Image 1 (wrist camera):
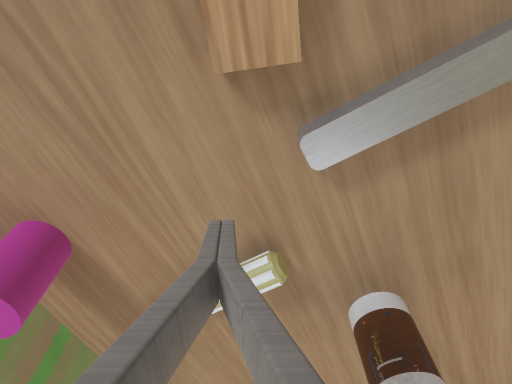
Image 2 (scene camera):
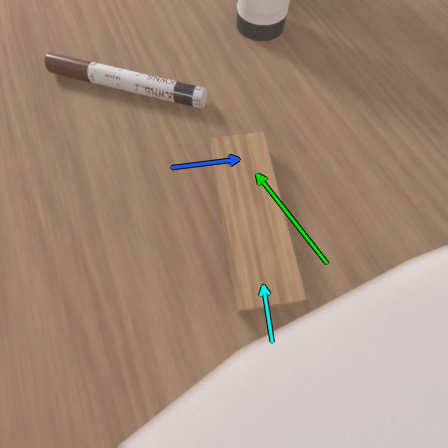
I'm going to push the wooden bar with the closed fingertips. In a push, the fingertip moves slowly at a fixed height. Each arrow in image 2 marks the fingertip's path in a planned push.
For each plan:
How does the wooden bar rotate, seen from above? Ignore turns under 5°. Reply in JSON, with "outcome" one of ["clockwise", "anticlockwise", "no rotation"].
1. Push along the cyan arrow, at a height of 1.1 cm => {"outcome": "no rotation"}
